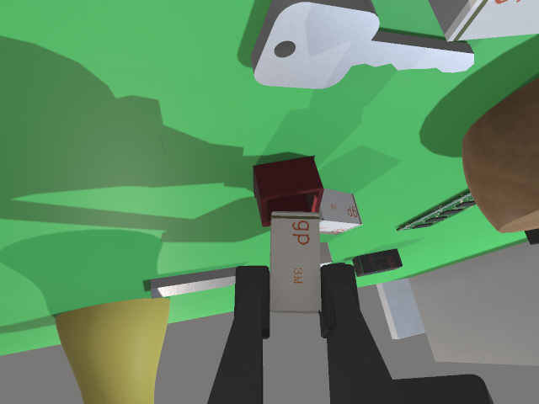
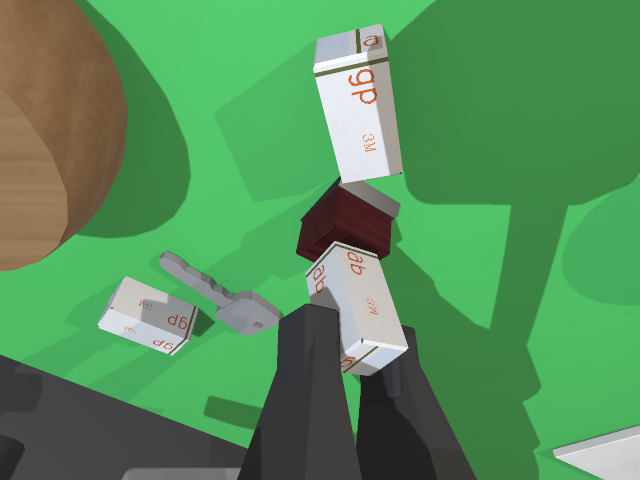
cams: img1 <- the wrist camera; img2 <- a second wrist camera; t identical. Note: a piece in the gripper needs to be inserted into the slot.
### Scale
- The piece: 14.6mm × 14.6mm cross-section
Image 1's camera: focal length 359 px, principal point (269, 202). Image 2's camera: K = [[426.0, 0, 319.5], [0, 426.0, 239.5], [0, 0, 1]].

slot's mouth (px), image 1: (291, 208)
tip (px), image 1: (293, 216)
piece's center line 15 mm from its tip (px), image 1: (293, 263)
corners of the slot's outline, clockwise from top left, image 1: (268, 201), (316, 192), (311, 215), (268, 223)
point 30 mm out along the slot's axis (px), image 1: (315, 297)
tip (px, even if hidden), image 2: (340, 261)
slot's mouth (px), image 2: (341, 252)
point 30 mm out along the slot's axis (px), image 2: (328, 353)
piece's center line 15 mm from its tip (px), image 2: (352, 307)
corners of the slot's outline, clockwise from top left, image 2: (304, 252), (335, 228), (380, 252), (347, 273)
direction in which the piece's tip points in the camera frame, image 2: [-0.17, -0.74, 0.65]
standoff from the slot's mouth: 0.0031 m
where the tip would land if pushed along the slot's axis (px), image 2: (341, 252)
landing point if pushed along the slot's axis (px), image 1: (291, 208)

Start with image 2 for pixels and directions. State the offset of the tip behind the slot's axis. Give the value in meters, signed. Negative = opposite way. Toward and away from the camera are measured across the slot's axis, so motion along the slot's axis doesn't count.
0.0000

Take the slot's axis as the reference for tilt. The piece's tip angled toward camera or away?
away

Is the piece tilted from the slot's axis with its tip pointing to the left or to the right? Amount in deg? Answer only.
left, 18°

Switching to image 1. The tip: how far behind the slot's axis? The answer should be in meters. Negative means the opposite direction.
0.0000
